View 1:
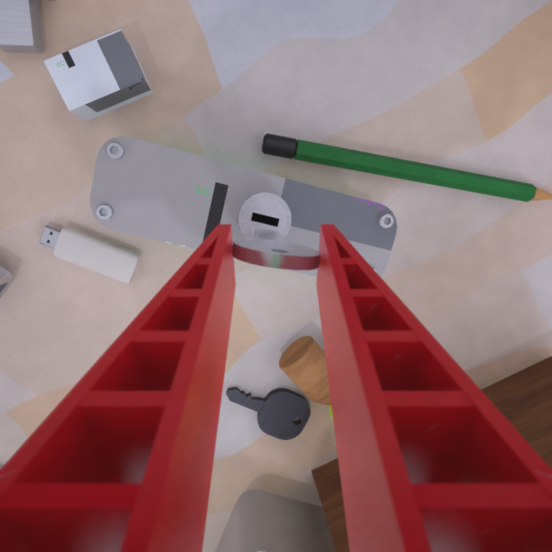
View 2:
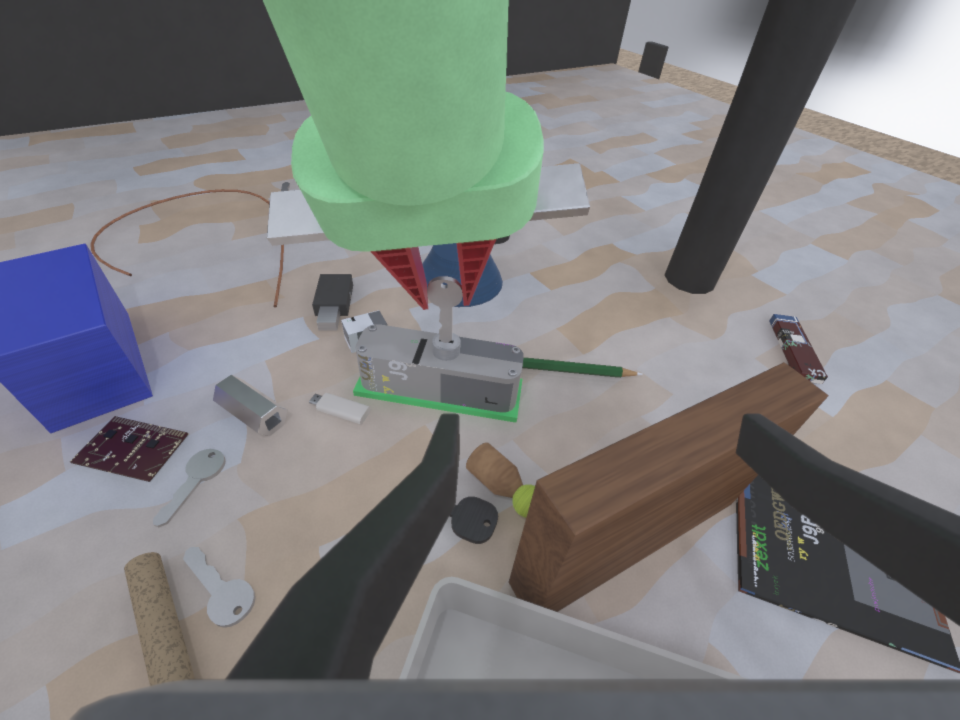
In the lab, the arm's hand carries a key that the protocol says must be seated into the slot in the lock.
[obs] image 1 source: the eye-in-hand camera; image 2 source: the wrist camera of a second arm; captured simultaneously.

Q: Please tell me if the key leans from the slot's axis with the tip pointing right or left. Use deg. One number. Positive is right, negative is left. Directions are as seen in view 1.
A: 1
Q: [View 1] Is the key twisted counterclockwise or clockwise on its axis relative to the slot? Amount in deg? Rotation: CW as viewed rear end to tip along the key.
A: counterclockwise, 6 degrees
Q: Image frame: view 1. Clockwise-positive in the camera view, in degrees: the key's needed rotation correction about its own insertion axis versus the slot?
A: 6°
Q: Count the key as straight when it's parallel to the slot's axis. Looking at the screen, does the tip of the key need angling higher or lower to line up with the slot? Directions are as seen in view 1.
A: Lower
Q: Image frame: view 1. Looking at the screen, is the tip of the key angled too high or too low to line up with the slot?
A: Too high
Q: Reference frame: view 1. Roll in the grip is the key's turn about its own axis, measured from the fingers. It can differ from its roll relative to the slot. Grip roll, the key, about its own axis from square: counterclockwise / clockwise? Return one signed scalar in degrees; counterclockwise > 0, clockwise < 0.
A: -8
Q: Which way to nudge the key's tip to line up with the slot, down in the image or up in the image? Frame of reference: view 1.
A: up
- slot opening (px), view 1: [265, 219]
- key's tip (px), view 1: [263, 231]
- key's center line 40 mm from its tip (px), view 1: [276, 254]
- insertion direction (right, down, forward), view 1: [-0.12, -0.19, 0.97]
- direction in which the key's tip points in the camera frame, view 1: [-0.10, -0.23, 0.97]
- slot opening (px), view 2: [446, 340]
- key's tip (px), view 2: [445, 341]
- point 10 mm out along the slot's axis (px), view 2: [446, 328]
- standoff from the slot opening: 2.9 mm
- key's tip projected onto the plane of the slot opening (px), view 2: [445, 345]
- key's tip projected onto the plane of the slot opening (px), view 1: [262, 231]
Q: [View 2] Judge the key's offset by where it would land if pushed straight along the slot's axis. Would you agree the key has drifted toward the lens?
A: Yes
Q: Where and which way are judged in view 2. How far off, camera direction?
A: 3.8 mm too close to the camera.
